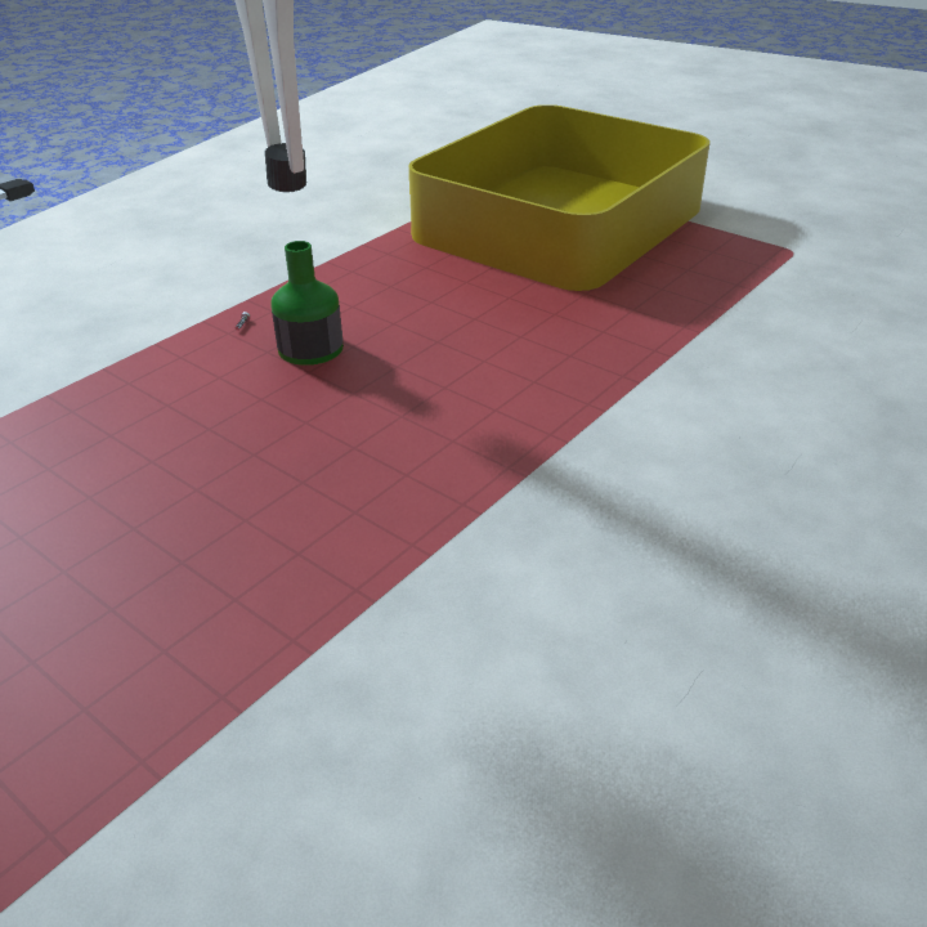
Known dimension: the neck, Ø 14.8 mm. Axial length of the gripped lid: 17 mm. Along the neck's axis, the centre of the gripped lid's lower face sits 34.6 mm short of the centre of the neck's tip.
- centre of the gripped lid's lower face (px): (287, 183)
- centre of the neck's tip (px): (297, 246)
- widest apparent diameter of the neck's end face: 27 px
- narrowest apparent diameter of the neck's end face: 11 px
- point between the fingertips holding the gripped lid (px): (286, 165)
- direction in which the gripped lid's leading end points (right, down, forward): [-0.07, 0.73, 0.68]
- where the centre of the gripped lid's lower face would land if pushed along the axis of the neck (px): (295, 244)
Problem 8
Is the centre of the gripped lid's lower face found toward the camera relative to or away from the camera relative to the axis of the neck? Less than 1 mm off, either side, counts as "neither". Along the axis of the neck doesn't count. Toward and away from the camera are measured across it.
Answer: away
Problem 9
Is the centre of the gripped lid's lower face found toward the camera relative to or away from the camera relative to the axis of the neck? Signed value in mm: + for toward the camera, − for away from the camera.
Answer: -2
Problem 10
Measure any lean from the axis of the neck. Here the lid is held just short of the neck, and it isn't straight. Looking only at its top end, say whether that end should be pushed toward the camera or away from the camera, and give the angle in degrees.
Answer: Away from the camera, 7°
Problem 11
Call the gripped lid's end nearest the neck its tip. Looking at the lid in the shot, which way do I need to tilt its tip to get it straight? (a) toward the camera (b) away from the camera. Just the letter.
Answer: a
